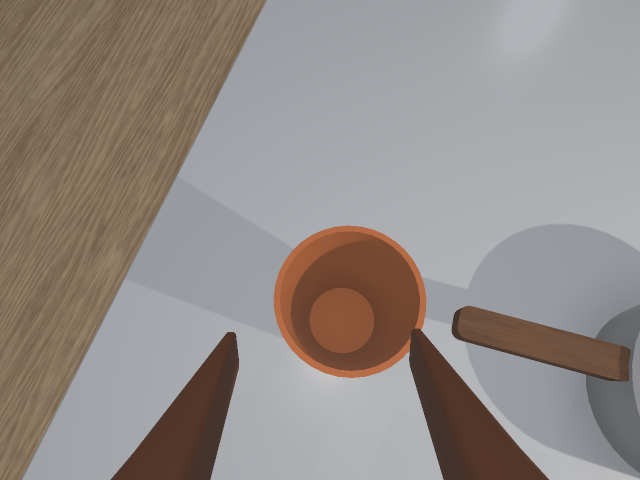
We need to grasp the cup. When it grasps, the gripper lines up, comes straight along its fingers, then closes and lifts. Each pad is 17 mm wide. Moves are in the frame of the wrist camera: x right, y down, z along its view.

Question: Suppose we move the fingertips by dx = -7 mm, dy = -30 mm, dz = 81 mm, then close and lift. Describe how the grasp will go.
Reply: It's held firmly, and lifts cleanly.

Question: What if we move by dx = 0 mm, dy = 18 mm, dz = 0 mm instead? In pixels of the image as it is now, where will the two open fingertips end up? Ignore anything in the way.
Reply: (237, 396) and (410, 393)

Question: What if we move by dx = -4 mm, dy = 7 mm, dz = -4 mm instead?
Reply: (224, 371) and (401, 368)

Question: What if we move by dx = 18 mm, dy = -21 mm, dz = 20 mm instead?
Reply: (289, 286) and (442, 283)

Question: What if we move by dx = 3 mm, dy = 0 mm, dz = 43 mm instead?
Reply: (262, 325) and (397, 322)

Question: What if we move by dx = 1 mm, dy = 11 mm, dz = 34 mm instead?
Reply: (254, 352) and (396, 350)

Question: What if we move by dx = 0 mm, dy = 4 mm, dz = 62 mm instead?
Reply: (260, 325) and (384, 323)

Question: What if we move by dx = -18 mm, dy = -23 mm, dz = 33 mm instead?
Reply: (212, 279) and (355, 276)

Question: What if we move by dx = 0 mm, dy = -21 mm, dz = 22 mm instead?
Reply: (247, 286) and (399, 284)
